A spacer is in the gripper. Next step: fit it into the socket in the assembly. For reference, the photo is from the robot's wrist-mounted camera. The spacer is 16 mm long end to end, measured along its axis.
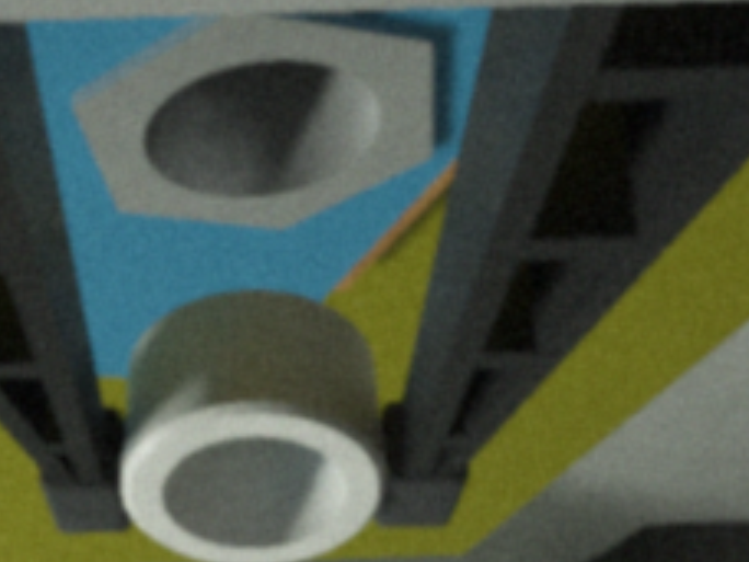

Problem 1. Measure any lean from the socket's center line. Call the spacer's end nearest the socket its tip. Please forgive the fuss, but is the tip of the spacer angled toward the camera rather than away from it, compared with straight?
No

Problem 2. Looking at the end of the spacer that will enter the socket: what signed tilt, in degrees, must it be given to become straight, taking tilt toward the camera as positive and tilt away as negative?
19°

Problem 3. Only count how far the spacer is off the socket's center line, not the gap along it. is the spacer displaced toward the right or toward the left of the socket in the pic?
toward the left

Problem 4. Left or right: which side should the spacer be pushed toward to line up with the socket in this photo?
right

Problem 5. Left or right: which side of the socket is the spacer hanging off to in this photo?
left

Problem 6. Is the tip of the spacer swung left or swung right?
It's swung right.
